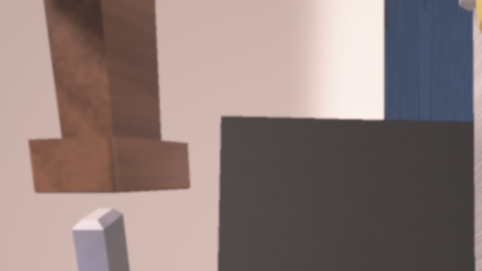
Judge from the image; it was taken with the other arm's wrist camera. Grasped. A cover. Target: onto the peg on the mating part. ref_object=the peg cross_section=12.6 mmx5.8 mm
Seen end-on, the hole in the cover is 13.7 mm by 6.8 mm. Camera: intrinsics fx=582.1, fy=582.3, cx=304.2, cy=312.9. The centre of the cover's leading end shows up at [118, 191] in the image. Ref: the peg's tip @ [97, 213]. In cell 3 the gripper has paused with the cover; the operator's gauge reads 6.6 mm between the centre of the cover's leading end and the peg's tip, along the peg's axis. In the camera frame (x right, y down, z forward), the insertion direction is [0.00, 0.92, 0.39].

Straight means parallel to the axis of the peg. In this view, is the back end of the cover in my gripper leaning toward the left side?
No
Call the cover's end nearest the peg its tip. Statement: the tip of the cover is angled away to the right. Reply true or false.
false
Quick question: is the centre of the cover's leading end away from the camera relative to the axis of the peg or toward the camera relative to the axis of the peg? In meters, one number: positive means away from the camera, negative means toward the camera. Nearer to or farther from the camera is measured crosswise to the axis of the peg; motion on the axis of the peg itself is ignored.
-0.0134
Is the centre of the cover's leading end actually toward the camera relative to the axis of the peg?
yes
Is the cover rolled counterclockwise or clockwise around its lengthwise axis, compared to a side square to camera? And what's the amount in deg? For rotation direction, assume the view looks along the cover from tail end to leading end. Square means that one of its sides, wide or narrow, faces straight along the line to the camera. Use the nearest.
clockwise, 36°
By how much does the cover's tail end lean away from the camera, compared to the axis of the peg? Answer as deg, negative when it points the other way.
9
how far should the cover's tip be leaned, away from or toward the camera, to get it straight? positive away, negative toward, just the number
+9°
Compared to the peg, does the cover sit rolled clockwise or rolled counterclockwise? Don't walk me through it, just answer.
clockwise
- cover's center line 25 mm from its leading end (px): [104, 32]
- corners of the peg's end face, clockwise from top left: [81, 219], [98, 208], [112, 208], [97, 219]
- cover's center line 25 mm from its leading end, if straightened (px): [98, 28]
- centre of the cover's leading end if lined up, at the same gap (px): [93, 179]
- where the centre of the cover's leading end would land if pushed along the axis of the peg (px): [123, 228]
